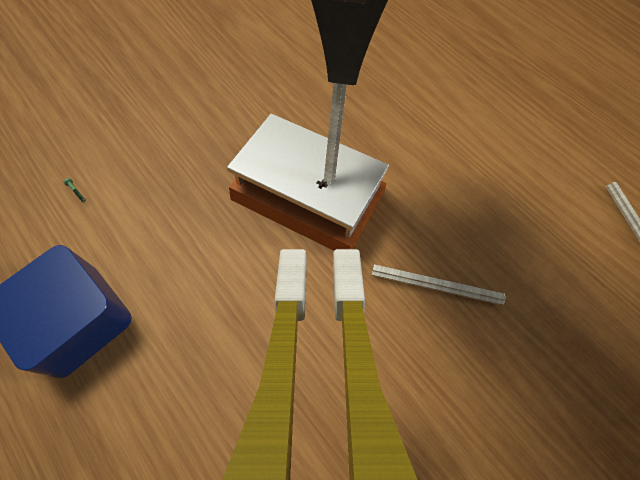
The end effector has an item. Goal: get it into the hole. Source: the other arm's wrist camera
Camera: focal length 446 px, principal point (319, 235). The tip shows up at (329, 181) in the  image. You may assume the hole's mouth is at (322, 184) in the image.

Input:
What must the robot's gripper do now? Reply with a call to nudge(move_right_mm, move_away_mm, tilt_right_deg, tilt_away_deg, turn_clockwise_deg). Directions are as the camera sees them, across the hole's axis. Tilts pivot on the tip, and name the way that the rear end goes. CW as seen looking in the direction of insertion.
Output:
nudge(-4.4, -1.6, -2, -22, 20)
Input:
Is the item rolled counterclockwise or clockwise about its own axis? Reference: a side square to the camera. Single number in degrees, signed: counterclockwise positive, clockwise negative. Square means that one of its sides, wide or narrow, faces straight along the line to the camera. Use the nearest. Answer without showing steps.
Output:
-3
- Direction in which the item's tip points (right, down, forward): [-0.08, 0.77, 0.63]
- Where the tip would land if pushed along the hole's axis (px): (329, 182)
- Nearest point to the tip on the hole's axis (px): (322, 182)
